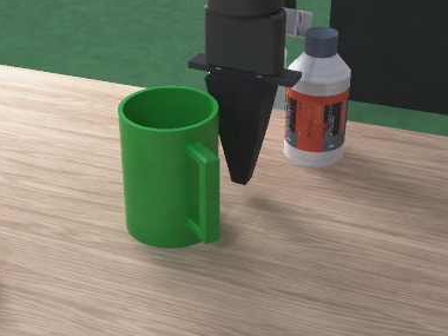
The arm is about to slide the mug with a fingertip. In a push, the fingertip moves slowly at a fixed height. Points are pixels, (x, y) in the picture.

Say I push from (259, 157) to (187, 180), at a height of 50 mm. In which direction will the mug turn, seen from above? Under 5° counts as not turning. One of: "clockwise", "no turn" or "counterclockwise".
clockwise
